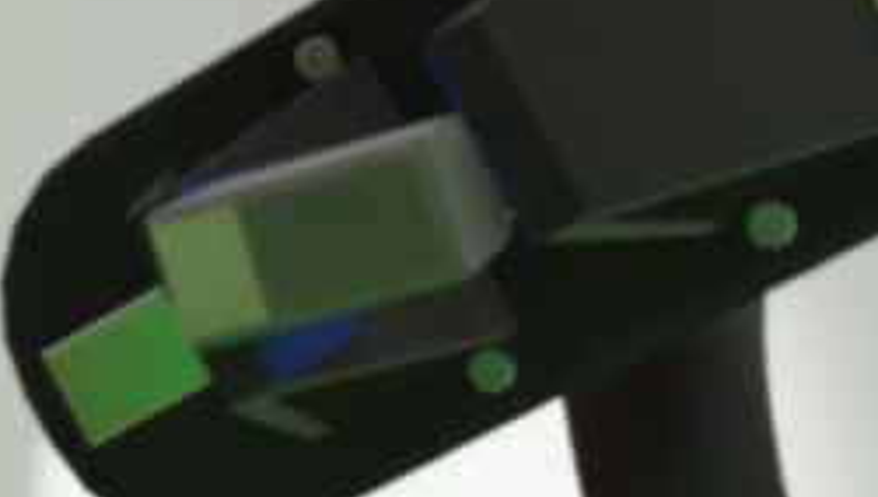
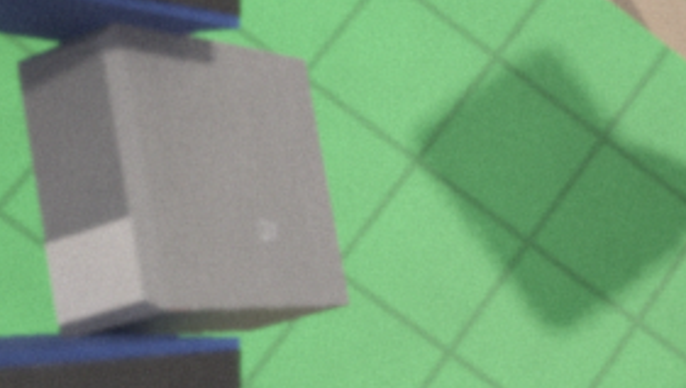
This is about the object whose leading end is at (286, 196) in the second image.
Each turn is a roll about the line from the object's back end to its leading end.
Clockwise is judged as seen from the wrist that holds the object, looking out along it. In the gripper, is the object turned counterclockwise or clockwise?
Counterclockwise

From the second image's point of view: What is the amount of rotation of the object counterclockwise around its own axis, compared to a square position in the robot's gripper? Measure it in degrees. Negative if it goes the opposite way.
13

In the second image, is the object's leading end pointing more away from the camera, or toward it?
Away

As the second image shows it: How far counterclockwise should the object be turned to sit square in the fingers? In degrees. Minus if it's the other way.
-13

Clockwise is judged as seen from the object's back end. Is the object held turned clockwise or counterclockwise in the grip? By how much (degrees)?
Counterclockwise, 13 degrees

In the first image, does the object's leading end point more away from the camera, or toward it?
Toward
